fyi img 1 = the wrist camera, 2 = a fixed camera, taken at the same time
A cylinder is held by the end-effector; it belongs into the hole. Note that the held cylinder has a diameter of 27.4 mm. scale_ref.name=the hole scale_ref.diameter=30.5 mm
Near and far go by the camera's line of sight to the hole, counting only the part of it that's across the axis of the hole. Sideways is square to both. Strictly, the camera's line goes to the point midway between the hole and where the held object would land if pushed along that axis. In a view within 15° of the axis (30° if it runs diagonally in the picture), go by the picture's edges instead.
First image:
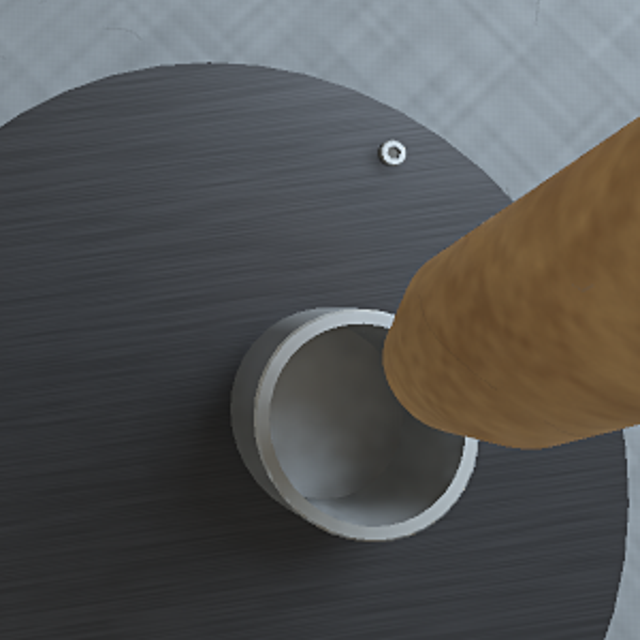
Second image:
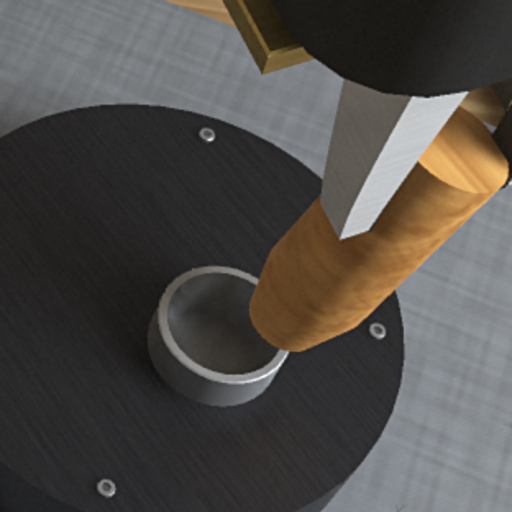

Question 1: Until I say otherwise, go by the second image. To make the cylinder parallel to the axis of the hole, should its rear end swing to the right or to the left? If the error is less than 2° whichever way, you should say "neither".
Left

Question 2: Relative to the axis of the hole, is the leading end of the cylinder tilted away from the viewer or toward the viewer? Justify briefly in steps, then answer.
Leading end at (281, 320)
50 mm back along its center line: (395, 202)
If it were straight, that would be at (346, 211)
The difference has a component of 36.2 px away from the viewer
At about 3.44 px/mm, that's 36.2 / 3.44 = 10.5 mm
Its rear end leans asin(10.5 / 50) = 12° that way, so its leading end points toward the viewer
=> Toward
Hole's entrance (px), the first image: (367, 423)
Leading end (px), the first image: (445, 368)
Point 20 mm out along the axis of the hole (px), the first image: (428, 441)
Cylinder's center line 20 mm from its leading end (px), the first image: (518, 335)
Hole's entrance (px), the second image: (225, 322)
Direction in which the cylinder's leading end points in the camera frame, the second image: [-0.33, 0.58, 0.74]
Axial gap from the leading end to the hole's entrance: 9.2 mm
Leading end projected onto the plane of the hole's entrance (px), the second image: (271, 338)
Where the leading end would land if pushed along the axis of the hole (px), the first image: (417, 364)
